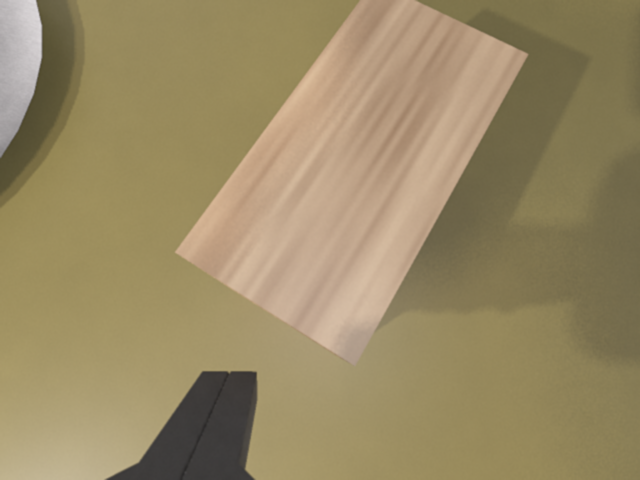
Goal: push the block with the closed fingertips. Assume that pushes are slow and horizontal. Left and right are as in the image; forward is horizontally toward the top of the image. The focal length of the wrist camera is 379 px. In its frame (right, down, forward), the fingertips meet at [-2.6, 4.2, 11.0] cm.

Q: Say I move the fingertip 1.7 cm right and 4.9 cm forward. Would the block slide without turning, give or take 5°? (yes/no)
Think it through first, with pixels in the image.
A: The push goes from [229, 385] to [292, 224].
In the image, it goes mostly up.
The center of mass is at [354, 193]. Projected to the push's height, it's at [357, 180].
The push's line passes left of the center of mass.
Pushing up, left of the center of mass, turns it clockwise.
Answer: no
